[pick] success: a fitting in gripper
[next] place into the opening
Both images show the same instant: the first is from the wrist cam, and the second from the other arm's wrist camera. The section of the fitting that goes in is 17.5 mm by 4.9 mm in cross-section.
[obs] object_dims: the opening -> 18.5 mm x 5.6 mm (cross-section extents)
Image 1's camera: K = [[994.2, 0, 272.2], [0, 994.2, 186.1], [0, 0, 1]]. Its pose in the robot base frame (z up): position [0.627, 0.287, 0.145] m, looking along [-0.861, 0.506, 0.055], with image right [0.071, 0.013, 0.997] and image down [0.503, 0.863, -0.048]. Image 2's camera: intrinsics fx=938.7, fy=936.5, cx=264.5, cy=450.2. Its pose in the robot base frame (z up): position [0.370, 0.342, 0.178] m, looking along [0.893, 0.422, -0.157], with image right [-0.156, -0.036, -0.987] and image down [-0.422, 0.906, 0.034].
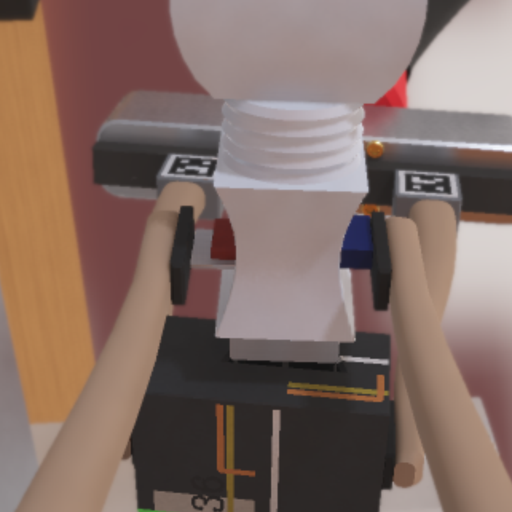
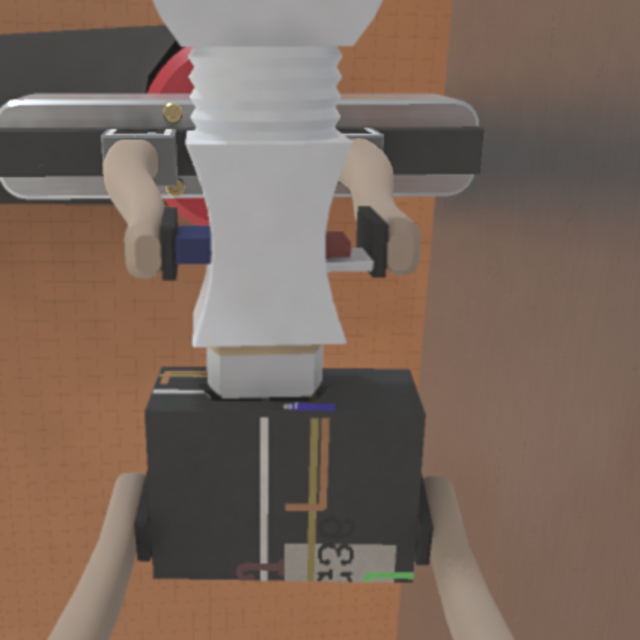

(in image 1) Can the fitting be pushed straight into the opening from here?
No. Turn the fitting 5 degrees clockwise, as seen from its rear end. Then push it straight in.
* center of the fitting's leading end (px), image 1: (283, 351)
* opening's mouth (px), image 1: (285, 352)
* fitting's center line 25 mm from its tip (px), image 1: (288, 224)
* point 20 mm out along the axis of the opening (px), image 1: (289, 252)
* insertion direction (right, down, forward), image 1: [-0.02, 0.85, 0.52]
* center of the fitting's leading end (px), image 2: (266, 391)
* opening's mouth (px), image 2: (264, 392)
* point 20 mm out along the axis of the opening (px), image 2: (264, 261)
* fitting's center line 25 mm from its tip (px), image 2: (265, 224)
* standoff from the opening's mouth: 0 mm
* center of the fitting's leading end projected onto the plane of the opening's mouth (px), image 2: (266, 392)
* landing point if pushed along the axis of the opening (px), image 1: (283, 352)
